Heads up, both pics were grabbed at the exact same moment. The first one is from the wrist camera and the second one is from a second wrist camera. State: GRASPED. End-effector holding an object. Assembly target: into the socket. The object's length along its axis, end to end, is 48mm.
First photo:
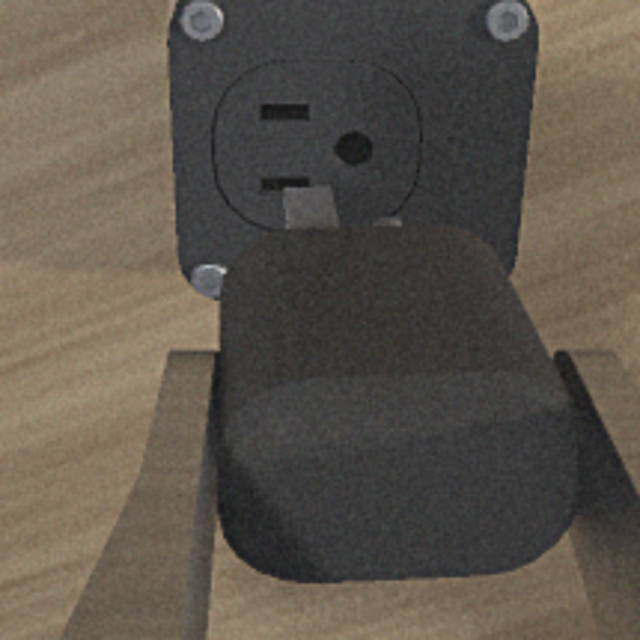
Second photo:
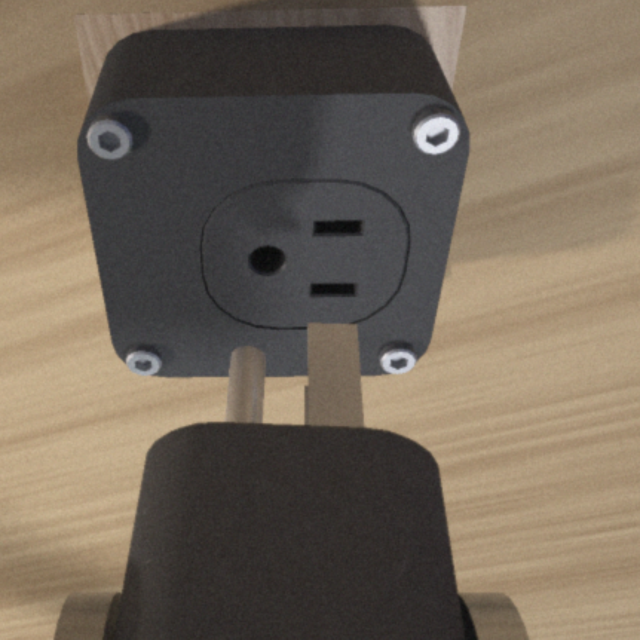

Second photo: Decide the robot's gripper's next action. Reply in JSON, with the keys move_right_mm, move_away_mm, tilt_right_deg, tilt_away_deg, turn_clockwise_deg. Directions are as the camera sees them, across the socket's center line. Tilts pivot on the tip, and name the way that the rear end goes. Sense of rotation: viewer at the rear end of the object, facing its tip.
{"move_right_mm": 3.0, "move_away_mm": 1.7, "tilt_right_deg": 3, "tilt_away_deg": -2, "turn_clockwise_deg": 0}
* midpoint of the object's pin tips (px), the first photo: (343, 231)
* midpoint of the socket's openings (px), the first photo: (316, 150)
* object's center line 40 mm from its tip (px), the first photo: (389, 427)
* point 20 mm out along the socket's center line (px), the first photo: (320, 213)
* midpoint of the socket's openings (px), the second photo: (304, 260)
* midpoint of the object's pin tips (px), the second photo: (291, 356)
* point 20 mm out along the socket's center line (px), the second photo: (312, 350)
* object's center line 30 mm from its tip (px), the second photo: (288, 566)
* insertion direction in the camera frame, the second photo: [0.02, -0.65, 0.76]
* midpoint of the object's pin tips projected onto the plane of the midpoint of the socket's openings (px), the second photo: (285, 254)
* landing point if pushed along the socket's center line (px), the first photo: (335, 158)
